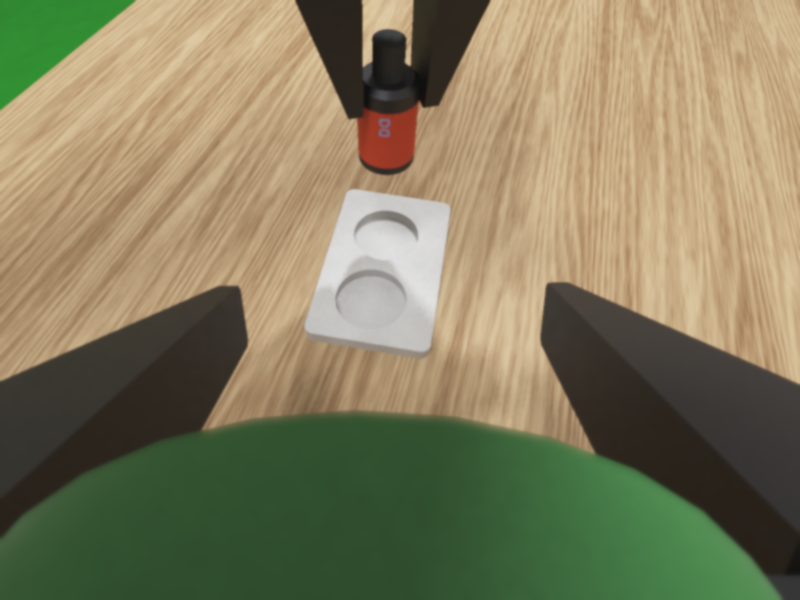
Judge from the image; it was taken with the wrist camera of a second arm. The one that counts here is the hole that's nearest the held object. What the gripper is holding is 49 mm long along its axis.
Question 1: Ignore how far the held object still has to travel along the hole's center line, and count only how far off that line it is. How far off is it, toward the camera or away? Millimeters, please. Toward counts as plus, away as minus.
+3.4 mm
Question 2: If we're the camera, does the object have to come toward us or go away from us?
away from us
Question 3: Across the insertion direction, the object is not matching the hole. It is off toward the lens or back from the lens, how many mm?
Toward the lens, 3.4 mm.
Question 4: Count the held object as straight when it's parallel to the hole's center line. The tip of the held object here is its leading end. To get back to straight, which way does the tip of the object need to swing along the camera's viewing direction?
Toward the camera
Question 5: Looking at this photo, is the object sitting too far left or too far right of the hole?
It's sitting too far left.
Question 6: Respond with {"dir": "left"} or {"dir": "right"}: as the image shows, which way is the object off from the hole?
{"dir": "left"}
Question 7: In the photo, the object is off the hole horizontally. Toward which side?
The left side
